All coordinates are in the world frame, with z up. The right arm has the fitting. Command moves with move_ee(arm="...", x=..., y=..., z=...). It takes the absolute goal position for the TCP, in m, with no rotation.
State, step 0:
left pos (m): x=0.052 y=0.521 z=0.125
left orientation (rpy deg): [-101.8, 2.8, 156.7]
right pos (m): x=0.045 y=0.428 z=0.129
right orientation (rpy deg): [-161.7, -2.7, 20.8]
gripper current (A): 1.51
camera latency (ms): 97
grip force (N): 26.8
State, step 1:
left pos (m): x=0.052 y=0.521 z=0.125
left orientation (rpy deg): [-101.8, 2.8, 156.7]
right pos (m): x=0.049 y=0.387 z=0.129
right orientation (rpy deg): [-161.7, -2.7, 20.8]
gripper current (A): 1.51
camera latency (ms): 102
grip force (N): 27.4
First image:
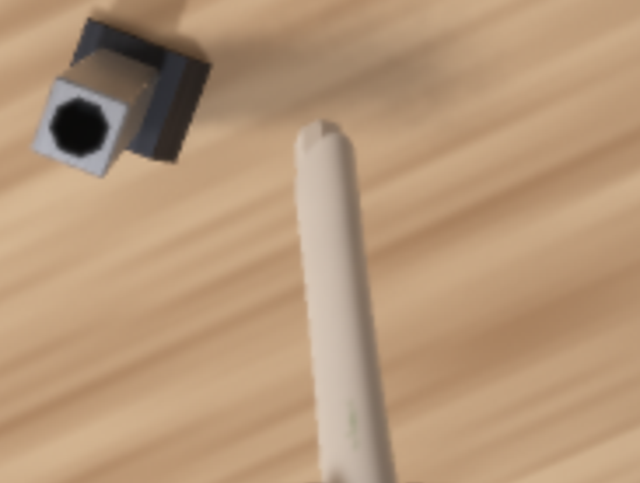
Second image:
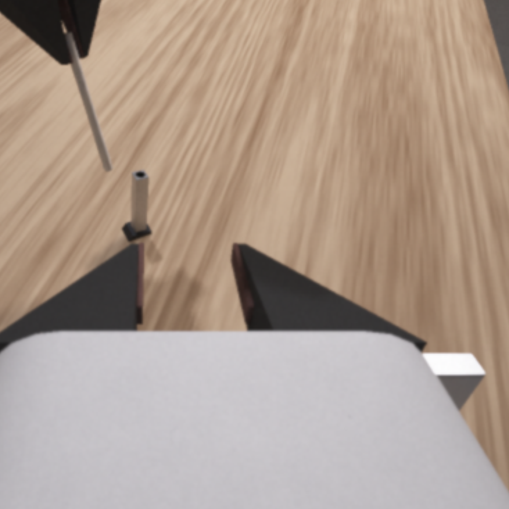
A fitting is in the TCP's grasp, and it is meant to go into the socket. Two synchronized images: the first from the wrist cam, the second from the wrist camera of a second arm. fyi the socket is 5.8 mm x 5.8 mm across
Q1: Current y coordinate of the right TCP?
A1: 0.387 m

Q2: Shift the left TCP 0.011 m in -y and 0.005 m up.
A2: move_ee(arm="left", x=0.052, y=0.510, z=0.130)
